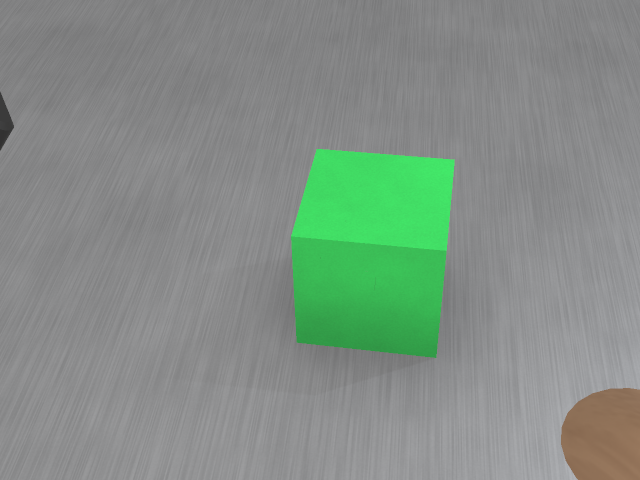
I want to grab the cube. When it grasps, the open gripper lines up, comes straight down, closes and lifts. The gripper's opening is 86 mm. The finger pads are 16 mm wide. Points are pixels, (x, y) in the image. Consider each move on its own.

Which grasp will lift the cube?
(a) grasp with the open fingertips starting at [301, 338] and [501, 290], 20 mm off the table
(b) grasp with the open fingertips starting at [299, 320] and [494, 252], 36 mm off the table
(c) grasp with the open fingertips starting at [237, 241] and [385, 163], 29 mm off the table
(a)
